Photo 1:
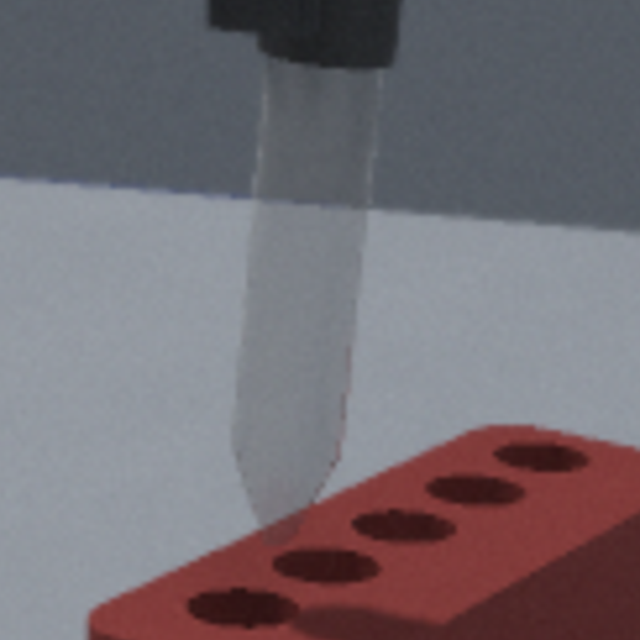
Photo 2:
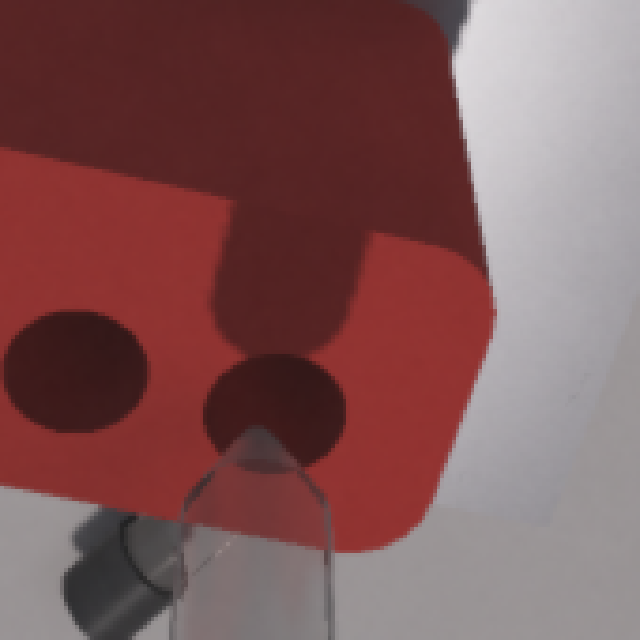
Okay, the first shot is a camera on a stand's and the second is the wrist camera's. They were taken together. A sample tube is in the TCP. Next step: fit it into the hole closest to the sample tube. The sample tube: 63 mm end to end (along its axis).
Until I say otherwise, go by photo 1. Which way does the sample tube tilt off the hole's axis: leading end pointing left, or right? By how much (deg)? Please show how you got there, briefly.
Leading end at [276, 541]
50 mm back along its center line: [325, 62]
If it were straight, that would be at [295, 58]
The difference has a component of 29.6 px right
At about 10.25 px/mm, that's 29.6 / 10.25 = 2.9 mm
Its back end leans asin(2.9 / 50) = 3° that way, so its leading end points left
Answer: left, 3°
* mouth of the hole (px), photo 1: [242, 608]
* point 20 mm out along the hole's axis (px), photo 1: [249, 423]
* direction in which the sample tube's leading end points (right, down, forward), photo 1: [-0.12, 0.92, 0.38]
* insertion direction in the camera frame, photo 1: [-0.06, 0.93, 0.37]
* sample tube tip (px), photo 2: [256, 442]
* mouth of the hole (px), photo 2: [275, 414]
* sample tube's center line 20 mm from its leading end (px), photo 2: [253, 617]
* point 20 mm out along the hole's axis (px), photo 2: [274, 589]
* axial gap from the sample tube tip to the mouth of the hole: 7.2 mm
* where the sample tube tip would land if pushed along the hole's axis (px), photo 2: [257, 385]
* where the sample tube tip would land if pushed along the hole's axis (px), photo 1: [273, 607]
